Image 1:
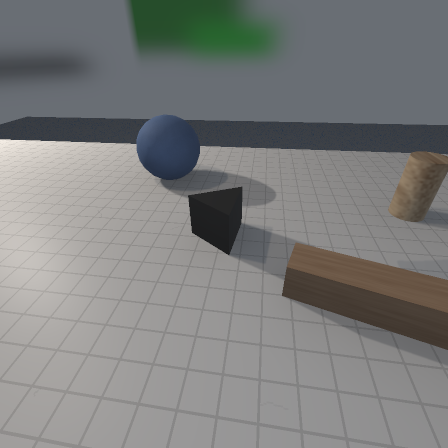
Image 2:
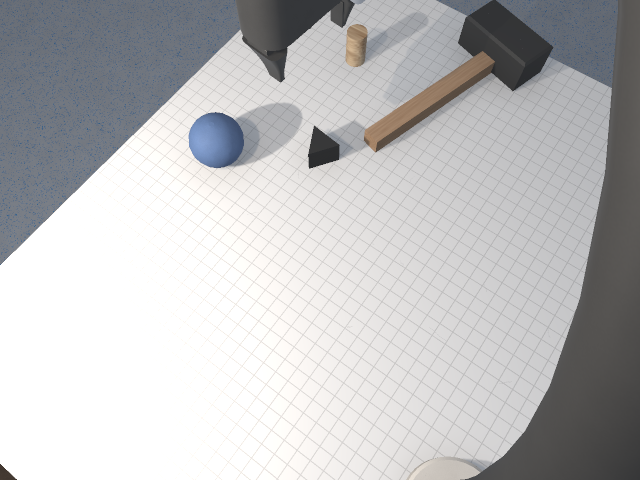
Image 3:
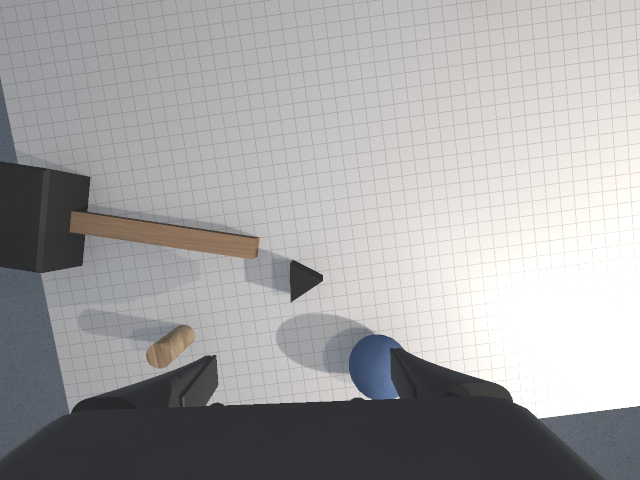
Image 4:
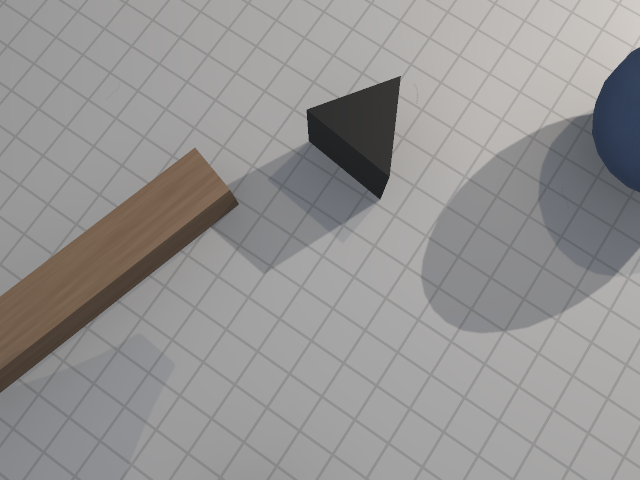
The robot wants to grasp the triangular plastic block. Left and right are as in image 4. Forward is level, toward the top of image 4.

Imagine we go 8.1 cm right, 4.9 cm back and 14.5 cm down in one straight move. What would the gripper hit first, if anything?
The ball
